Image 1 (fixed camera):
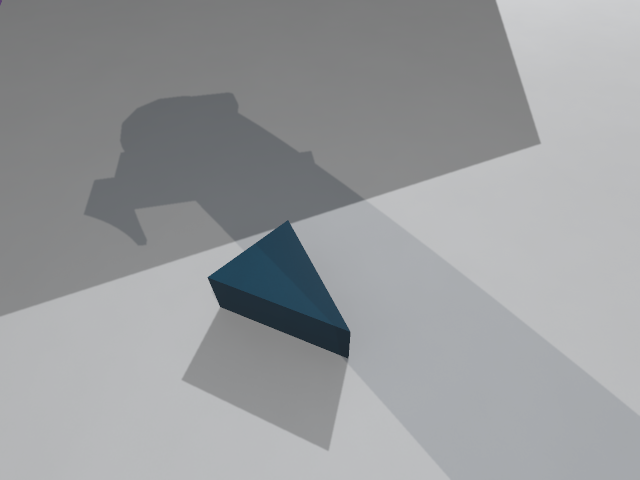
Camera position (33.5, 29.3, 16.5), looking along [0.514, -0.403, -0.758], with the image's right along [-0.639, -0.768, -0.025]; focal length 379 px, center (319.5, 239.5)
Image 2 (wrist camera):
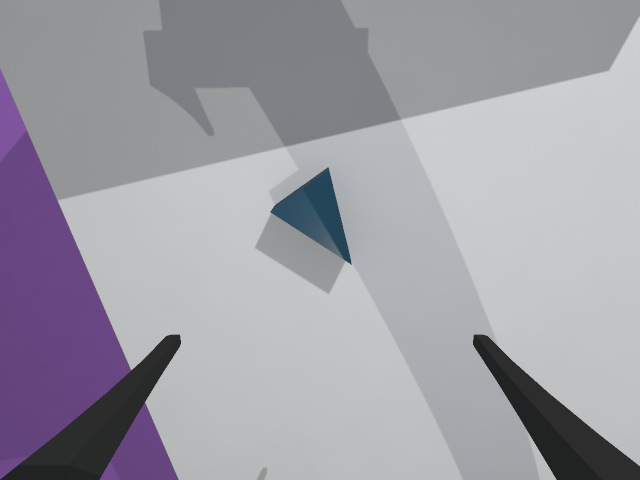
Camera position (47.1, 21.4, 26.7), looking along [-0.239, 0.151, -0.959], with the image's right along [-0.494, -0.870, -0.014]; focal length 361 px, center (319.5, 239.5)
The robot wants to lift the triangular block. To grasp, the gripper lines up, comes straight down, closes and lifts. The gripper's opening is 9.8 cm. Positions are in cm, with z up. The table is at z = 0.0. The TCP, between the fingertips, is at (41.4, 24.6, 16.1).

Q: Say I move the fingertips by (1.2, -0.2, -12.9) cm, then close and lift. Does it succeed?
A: No

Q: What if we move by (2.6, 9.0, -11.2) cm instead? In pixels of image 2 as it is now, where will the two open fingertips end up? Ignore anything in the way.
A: (111, 274) and (260, 273)

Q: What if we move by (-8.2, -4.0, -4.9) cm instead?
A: (377, 377) and (573, 377)
